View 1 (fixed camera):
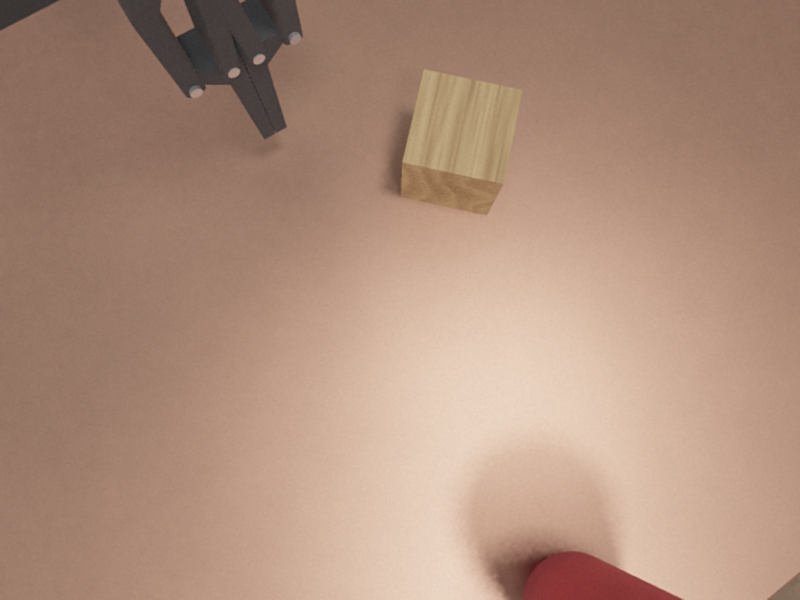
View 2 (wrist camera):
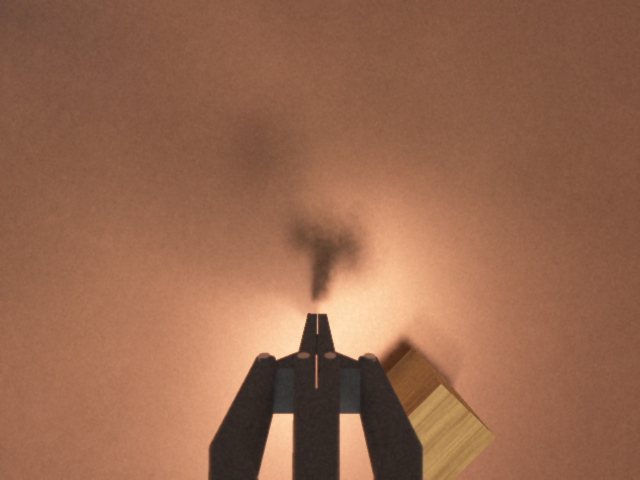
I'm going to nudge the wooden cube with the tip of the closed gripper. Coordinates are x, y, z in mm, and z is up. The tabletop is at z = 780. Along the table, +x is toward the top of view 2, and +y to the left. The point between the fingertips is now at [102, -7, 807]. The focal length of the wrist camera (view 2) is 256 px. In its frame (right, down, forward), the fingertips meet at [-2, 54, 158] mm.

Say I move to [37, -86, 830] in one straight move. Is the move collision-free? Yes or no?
No

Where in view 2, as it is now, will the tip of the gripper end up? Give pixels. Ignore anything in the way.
[462, 461]

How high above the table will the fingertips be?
50 mm

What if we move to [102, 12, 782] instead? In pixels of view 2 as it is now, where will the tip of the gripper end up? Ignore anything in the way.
[290, 313]

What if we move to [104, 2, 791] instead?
[303, 315]

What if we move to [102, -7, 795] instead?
[317, 320]

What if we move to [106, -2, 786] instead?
[310, 310]

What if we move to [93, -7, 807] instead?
[317, 341]
